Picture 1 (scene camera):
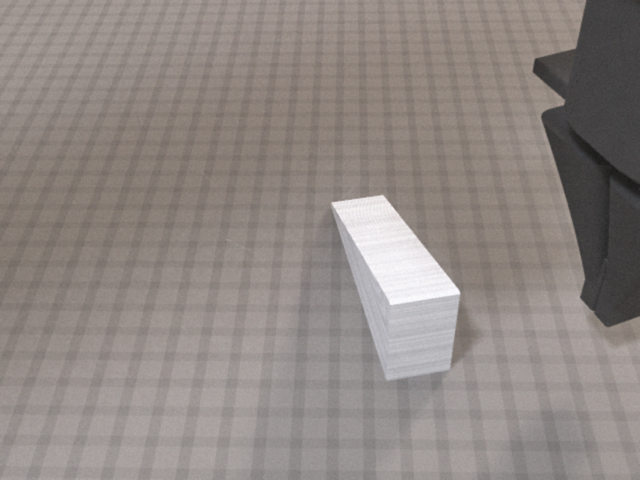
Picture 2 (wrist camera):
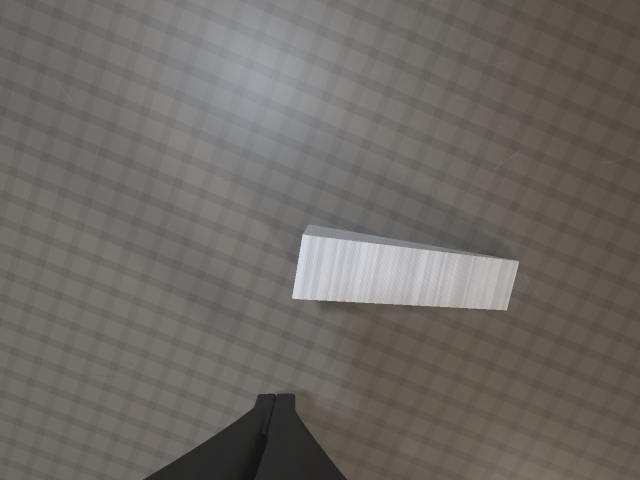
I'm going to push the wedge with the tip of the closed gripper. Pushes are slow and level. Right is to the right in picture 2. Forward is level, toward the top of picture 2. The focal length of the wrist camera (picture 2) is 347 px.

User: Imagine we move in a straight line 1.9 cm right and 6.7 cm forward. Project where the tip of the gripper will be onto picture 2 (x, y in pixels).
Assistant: (320, 262)

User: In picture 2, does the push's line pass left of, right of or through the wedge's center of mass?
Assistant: Left of it

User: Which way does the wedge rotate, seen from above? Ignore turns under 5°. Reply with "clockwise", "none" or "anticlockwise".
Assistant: clockwise

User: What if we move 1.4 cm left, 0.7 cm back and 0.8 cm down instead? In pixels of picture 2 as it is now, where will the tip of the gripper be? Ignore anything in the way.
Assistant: (248, 414)
